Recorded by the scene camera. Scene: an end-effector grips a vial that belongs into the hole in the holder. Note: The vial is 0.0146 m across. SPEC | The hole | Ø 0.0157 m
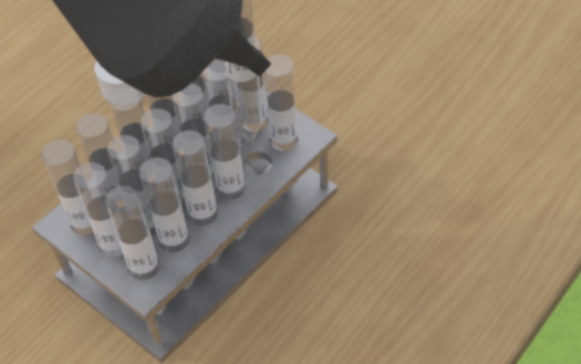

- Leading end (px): [250, 138]
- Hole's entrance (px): [257, 163]
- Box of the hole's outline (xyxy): [242, 151, 272, 174]
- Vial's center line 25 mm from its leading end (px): [246, 106]
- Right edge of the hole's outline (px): [272, 161]
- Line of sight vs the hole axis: 39°
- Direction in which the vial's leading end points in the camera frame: [-0.01, 0.49, 0.87]
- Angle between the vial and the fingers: 32°
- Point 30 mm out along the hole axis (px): [253, 125]
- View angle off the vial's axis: 38°
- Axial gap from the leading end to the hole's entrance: 26 mm

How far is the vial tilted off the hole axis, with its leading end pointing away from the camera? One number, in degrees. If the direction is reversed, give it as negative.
2

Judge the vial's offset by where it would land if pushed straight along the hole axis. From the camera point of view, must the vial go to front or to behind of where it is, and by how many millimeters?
To behind, 5 mm

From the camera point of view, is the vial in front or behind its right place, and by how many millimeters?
In front, 5 mm

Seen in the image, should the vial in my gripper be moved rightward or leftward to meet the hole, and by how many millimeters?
Rightward, 2 mm

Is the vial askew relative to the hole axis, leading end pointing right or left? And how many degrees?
0°
